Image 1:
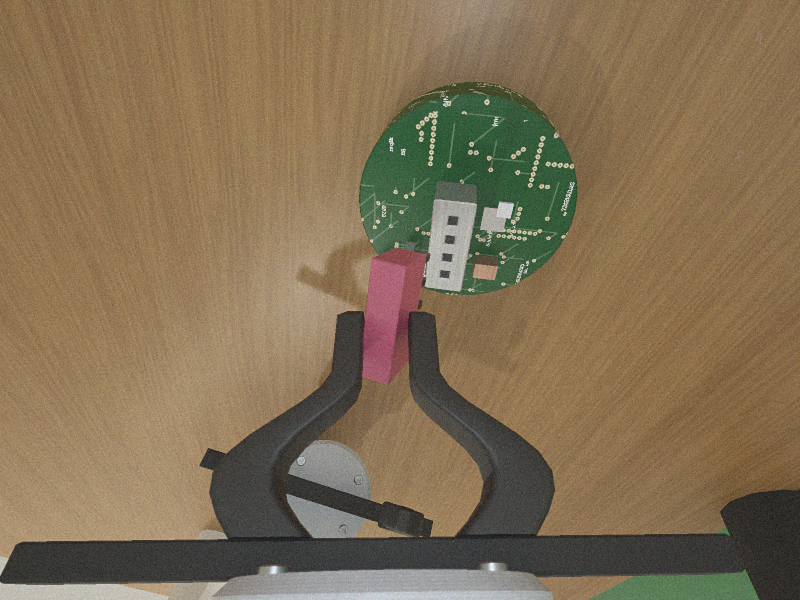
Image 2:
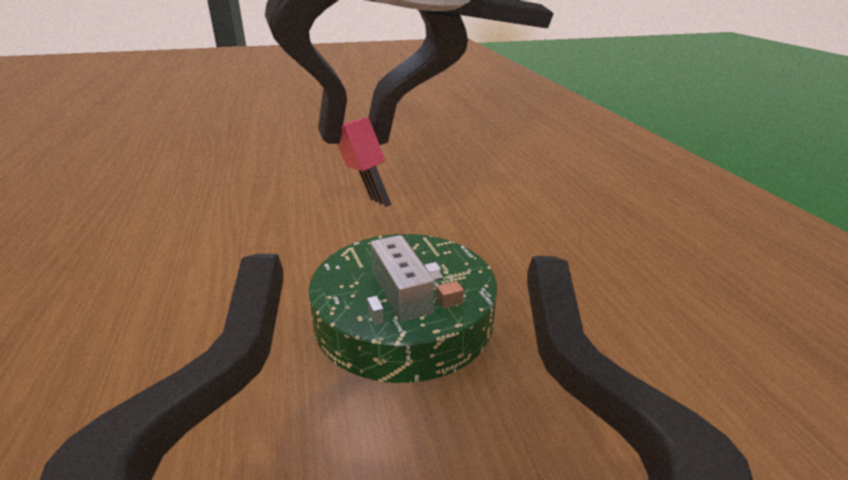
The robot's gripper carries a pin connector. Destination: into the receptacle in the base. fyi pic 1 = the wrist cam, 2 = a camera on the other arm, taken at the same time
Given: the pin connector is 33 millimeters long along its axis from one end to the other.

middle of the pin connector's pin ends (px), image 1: (420, 291)
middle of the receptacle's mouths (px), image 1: (448, 249)
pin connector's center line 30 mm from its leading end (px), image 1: (383, 321)
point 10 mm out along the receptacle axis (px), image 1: (447, 264)
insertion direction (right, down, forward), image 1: [0.15, -0.62, 0.77]
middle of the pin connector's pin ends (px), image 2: (380, 202)
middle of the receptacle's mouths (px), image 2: (400, 259)
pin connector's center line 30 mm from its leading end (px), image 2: (350, 129)
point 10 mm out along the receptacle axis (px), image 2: (400, 239)
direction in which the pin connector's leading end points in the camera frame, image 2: [0.35, 0.89, 0.29]
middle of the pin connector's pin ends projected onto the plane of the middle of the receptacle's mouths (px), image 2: (383, 262)
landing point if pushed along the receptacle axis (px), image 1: (428, 246)
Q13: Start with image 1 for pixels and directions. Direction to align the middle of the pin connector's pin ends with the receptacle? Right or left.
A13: right
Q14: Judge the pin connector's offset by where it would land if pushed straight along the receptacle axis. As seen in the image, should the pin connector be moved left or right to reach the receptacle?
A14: Right
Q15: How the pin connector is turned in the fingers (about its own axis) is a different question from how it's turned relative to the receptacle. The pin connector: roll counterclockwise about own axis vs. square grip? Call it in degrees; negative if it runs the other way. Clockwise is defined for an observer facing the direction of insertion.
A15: -7
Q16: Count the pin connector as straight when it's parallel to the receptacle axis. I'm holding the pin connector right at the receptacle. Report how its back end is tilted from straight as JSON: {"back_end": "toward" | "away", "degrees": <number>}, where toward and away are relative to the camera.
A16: {"back_end": "toward", "degrees": 20}
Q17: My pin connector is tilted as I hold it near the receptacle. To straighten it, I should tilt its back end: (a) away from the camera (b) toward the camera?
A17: a
